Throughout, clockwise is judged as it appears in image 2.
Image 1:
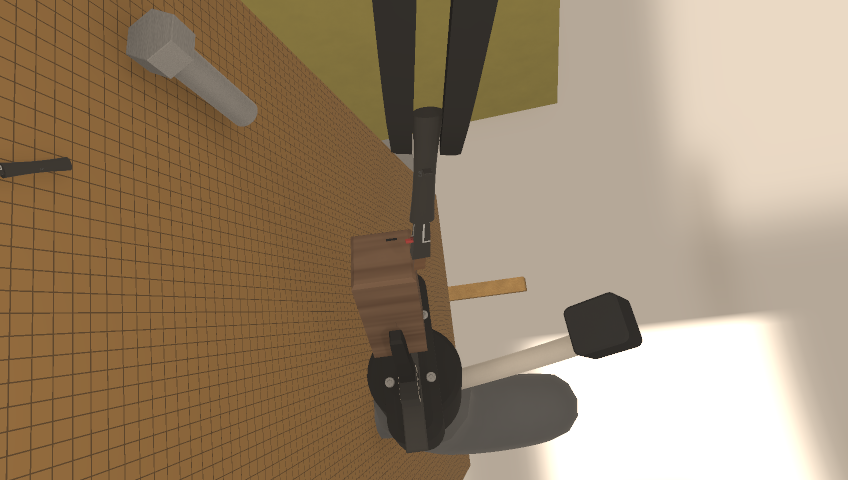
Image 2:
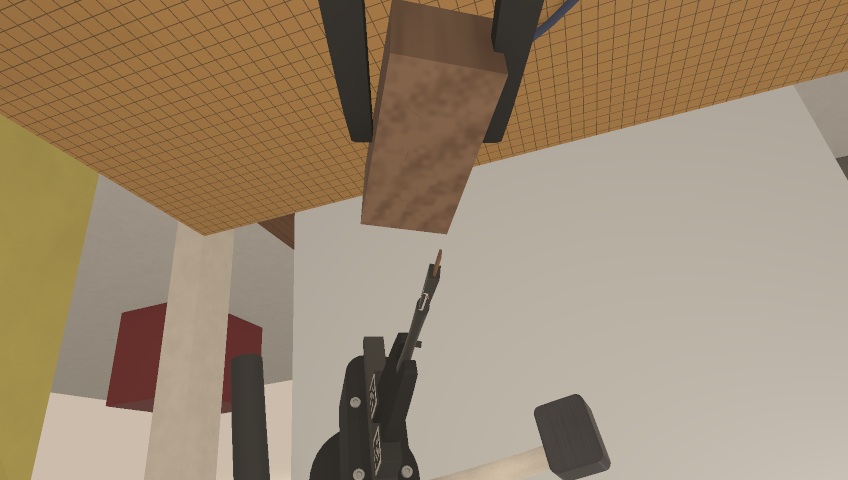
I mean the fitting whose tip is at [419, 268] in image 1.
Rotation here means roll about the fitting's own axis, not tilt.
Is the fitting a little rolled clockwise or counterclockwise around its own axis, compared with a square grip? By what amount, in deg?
clockwise, 14 degrees
